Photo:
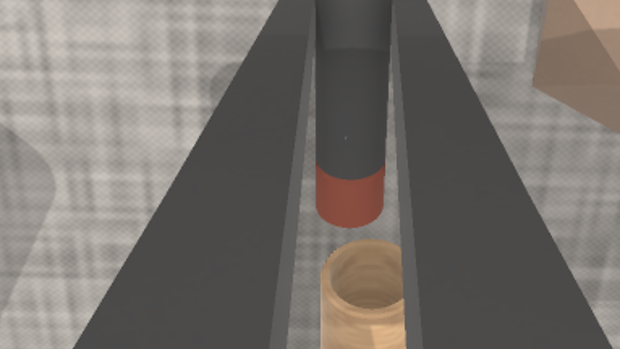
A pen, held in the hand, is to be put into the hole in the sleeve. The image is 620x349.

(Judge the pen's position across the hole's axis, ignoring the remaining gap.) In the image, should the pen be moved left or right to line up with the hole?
Right

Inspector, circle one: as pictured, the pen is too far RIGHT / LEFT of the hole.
Left

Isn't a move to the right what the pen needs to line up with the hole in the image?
Yes

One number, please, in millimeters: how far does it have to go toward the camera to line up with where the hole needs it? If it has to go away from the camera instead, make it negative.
+2.0 mm

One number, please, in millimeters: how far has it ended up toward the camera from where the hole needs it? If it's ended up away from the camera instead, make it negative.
-2.0 mm
